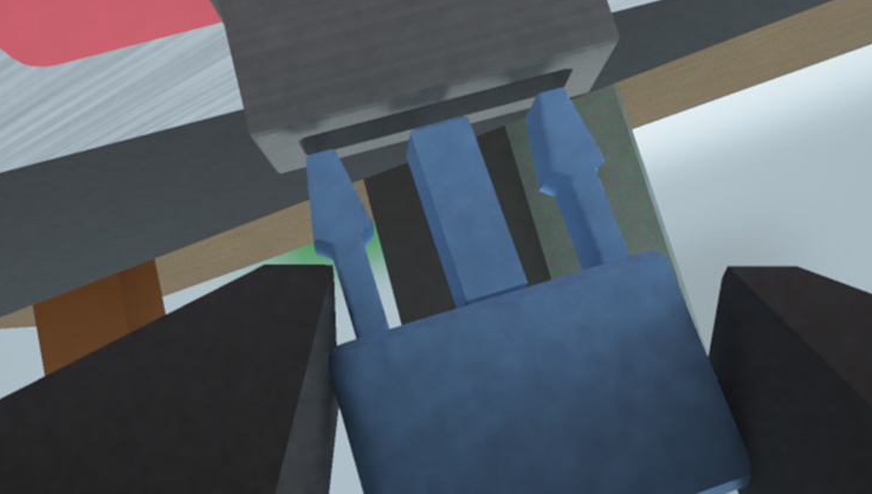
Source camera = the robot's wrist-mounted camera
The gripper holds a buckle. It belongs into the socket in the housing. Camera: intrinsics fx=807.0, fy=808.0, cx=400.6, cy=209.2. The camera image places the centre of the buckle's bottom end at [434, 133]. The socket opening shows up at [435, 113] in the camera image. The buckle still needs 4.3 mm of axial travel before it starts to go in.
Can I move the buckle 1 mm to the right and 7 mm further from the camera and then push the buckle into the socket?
No. Swing the buckle's tail end 3 deg to the left and 4 deg further from the camera, pivoting on its leading end. Turn it 6 deg anticlockwise, as seen from its tail end. Then make that move, and guide it straight in.
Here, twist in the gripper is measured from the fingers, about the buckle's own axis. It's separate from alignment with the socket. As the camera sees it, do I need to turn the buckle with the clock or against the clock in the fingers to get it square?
against
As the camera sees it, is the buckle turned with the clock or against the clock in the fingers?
with
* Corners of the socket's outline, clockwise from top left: [296, 139], [574, 66], [563, 89], [306, 157]
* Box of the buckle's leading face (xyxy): [305, 86, 564, 179]
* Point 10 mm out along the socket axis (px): [458, 191]
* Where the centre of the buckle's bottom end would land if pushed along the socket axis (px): [424, 97]
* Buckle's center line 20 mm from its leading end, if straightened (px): [484, 308]
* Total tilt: 5 deg
